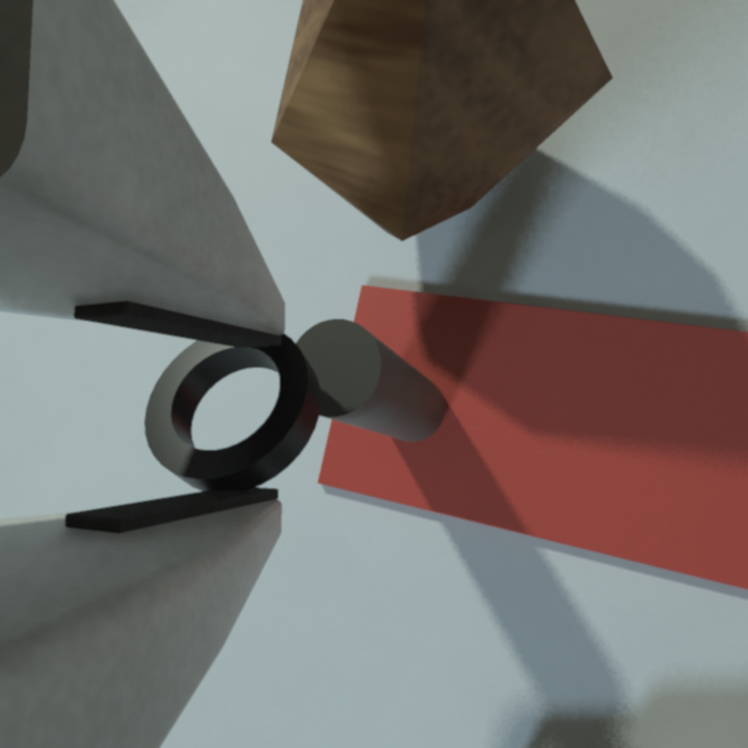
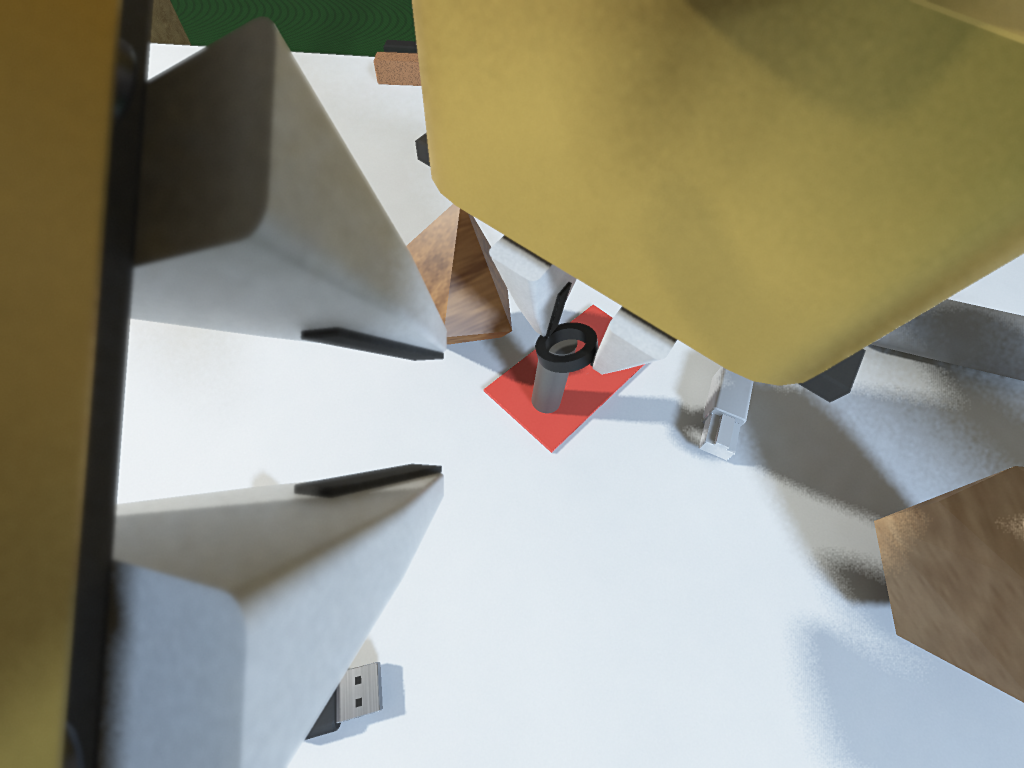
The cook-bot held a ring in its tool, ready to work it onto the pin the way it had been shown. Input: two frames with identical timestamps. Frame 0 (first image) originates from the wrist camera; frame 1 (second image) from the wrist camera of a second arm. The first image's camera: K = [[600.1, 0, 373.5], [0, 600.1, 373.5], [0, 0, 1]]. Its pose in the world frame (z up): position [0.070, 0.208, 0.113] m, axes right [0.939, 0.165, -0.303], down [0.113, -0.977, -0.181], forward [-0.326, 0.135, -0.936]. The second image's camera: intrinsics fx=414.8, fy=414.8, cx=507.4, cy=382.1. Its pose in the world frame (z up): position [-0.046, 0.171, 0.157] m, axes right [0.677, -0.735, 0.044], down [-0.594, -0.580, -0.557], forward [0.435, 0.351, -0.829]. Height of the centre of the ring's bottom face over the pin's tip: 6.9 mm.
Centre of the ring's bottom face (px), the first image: (242, 415)
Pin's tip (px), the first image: (333, 367)
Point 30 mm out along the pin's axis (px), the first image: (196, 296)
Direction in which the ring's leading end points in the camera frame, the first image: [0.26, 0.52, 0.81]
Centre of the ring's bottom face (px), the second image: (567, 352)
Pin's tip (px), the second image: (559, 340)
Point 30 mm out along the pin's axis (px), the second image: (574, 275)
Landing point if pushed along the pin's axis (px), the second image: (564, 365)
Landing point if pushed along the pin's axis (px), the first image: (269, 421)
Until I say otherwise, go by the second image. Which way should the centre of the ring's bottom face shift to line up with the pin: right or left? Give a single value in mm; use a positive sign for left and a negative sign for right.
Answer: +3.6
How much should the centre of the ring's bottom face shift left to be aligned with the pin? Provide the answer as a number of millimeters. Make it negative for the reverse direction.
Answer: +3.6
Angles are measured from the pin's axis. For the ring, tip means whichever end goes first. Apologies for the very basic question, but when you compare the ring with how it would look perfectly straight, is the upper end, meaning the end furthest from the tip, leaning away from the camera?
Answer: Yes
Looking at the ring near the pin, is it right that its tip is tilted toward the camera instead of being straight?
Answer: Yes
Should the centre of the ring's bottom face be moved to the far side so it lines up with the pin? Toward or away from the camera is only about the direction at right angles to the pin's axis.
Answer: Yes
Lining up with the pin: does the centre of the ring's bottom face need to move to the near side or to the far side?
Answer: Far side
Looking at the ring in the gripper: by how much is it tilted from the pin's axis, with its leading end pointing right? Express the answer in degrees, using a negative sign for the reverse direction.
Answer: +19
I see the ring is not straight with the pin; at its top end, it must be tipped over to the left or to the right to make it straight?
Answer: It must be tipped to the right.
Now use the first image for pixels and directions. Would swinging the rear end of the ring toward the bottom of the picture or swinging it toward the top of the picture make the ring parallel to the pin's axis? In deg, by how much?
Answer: Down, 20 degrees
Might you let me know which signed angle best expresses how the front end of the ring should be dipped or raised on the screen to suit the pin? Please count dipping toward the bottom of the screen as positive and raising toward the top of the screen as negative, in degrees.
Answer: -20°
